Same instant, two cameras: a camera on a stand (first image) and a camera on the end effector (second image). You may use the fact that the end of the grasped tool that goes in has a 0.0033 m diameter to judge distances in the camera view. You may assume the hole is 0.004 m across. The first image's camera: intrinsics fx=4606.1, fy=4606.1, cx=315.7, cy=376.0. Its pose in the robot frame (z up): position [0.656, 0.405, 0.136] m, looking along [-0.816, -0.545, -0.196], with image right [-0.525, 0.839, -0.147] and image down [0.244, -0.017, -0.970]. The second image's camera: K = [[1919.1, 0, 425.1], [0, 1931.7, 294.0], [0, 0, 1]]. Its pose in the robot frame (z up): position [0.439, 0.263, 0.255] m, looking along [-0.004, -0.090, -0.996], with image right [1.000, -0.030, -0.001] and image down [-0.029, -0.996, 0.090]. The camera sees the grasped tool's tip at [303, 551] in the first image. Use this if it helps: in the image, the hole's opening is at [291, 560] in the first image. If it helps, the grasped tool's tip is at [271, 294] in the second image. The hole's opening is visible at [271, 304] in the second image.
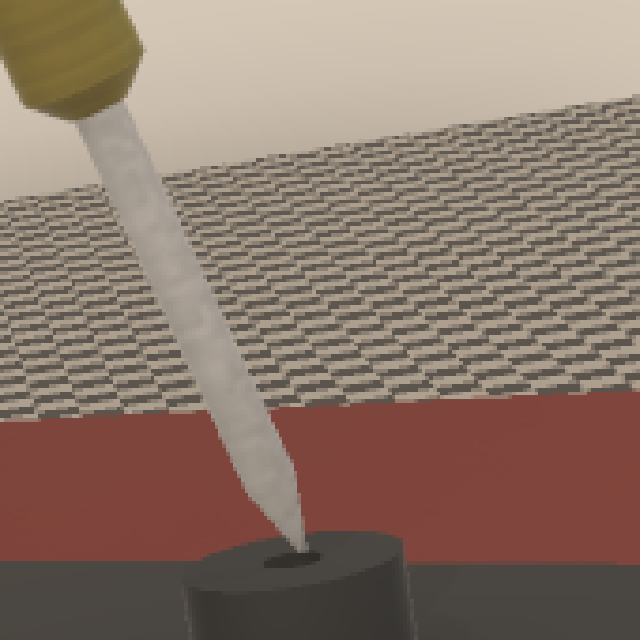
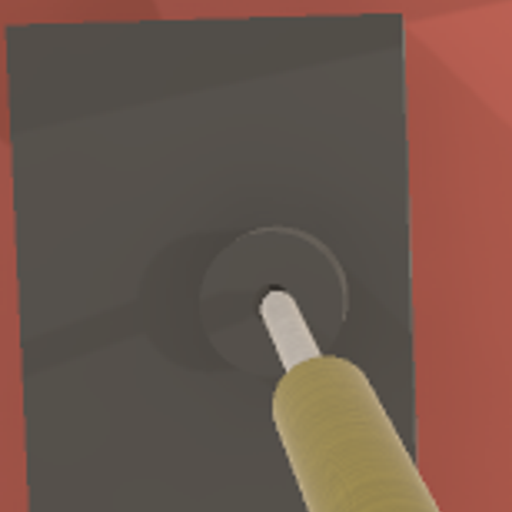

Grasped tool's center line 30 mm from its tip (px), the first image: [104, 122]
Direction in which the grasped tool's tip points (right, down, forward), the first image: [0.40, 0.88, 0.25]
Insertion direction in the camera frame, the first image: [0.15, 0.97, 0.20]
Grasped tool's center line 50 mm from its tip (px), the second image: [358, 480]
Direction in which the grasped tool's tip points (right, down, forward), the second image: [-0.20, -0.27, 0.94]
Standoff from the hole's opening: 0.6 mm
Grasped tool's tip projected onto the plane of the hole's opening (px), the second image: [272, 293]
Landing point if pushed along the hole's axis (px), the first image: [304, 561]

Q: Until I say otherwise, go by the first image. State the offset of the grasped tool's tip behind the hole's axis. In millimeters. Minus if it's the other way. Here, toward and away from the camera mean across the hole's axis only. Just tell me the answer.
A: -0.6

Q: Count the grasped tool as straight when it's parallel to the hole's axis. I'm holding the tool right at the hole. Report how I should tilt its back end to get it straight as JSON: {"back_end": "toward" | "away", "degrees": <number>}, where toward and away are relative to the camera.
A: {"back_end": "away", "degrees": 3}

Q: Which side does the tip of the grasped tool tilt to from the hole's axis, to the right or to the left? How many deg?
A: Right, 15 deg

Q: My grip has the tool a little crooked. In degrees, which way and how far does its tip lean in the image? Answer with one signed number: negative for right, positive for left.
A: -15°
